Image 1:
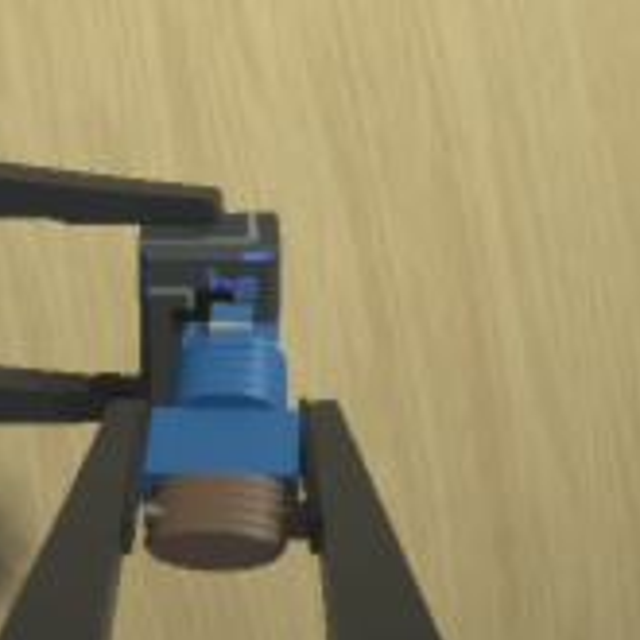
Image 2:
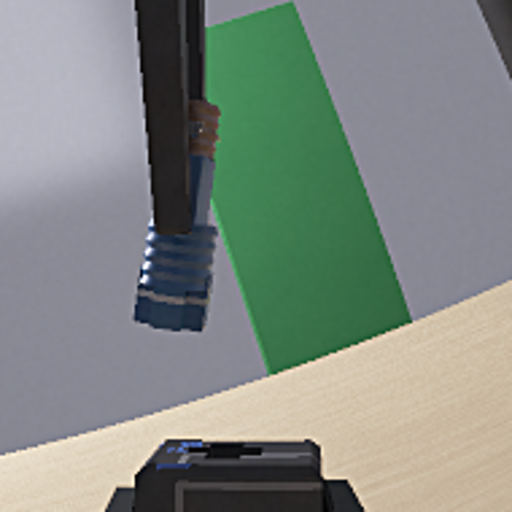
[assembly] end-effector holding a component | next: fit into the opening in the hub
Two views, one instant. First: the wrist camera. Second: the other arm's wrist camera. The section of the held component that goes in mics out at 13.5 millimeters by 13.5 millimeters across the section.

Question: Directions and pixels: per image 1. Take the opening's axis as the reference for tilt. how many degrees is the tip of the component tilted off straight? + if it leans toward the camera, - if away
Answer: +9°
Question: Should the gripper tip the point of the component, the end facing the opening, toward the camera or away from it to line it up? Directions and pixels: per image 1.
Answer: Away from it
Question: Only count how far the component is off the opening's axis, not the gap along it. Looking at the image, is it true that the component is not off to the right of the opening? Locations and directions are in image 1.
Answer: No
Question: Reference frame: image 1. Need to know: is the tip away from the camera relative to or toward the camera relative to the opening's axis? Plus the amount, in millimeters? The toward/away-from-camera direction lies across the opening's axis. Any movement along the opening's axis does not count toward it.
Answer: toward, 11.2 mm
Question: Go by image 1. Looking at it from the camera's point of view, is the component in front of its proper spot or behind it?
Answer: front
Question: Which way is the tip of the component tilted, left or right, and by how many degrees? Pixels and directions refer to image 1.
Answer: Right, 3 degrees
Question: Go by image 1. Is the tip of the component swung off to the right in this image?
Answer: Yes.
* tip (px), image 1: (232, 337)
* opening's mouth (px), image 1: (213, 325)
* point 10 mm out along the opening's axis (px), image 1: (212, 354)
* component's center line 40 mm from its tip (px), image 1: (216, 530)
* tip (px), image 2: (169, 325)
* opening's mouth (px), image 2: (225, 450)
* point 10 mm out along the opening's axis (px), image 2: (225, 400)
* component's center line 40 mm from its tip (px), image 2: (197, 124)
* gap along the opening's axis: 24.4 mm
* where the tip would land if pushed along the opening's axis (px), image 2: (169, 445)
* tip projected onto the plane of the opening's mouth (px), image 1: (232, 268)
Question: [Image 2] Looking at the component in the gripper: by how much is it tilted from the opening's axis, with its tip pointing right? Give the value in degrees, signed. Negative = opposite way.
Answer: -8
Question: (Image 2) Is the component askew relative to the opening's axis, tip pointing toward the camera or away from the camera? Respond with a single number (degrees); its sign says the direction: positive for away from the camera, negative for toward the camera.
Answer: 4
